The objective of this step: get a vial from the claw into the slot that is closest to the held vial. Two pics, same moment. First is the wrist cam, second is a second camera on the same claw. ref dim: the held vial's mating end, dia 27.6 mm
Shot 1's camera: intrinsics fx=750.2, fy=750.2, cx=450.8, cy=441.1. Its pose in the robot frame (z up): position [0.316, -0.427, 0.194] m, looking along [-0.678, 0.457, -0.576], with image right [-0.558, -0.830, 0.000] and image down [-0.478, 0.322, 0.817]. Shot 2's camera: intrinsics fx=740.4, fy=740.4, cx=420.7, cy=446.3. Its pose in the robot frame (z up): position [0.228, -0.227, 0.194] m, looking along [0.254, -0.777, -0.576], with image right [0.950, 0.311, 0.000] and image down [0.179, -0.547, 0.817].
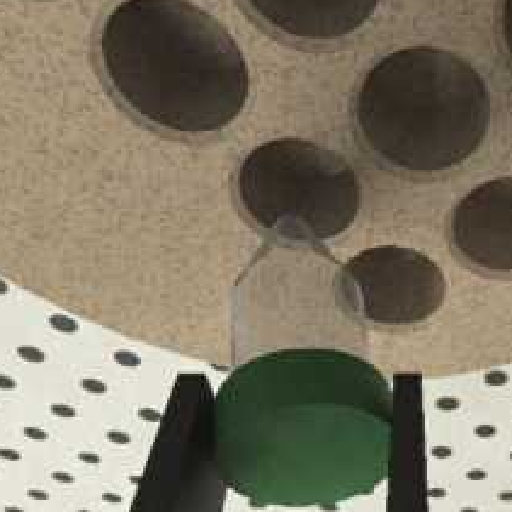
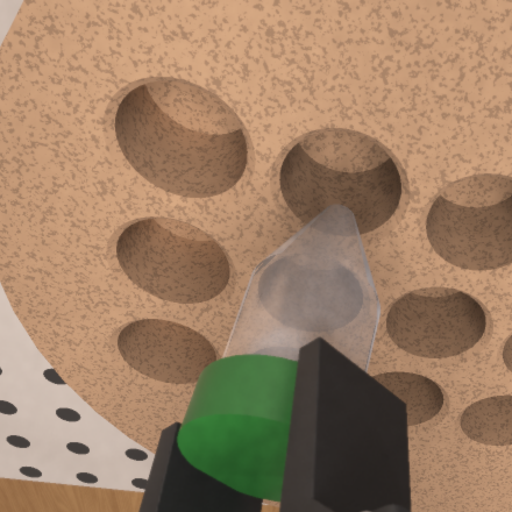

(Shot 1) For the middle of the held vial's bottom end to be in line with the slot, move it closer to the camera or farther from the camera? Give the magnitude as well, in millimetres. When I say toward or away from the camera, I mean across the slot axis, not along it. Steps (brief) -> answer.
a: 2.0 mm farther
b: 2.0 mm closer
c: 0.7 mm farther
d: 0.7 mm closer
Shot 1: tip at [290, 227], slot at [299, 198]
Shot 2: tip at [339, 216], slot at [340, 192]
Let g be the gap along the axis, d the offset away from shot 1's camera, and s the offset to the right in shot 1
s ≈ -0.8 mm
In shot 1 it looks 6.7 mm out along the axis: 0.62 g + 0.79 d = 6.7
In shot 2 it looks 5.1 mm out along the axis: 0.59 g - 0.7 d + 0.4 s = 5.1
Solving: g = 10.0 mm, d = 0.7 mm
Answer: d
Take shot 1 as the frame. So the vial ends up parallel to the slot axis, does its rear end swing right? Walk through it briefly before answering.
Tip at [290, 227]
50 mm back along its center line: [304, 398]
If it were straight, that would be at [257, 398]
The difference has a component of 46.4 px right
At about 5.38 px/mm, that's 46.4 / 5.38 = 8.6 mm
Its rear end leans asin(8.6 / 50) = 10° that way, so its tip points left
Answer: No
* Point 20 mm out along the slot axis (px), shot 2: [334, 248]
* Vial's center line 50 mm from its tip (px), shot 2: [286, 399]
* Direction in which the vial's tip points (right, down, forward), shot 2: [0.15, -0.86, 0.49]
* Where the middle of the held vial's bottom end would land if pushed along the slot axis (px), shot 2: [342, 189]
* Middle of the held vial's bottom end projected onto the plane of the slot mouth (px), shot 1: [295, 199]
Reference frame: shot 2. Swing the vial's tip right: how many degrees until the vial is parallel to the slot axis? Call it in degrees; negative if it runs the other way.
-8
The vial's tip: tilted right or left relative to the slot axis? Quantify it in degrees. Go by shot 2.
Right, 8°
